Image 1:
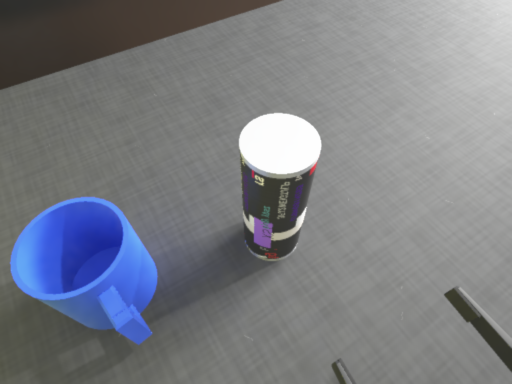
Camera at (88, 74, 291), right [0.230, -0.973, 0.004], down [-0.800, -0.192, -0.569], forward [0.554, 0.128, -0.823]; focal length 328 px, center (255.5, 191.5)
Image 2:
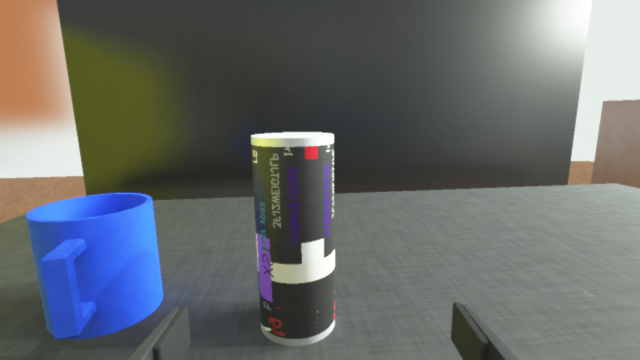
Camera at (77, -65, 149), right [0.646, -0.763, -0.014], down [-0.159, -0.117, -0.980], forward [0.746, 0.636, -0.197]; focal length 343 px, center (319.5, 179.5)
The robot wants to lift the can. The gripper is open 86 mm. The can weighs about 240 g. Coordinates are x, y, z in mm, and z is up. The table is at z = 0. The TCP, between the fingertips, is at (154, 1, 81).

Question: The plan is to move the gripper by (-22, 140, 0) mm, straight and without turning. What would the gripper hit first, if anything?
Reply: Nothing
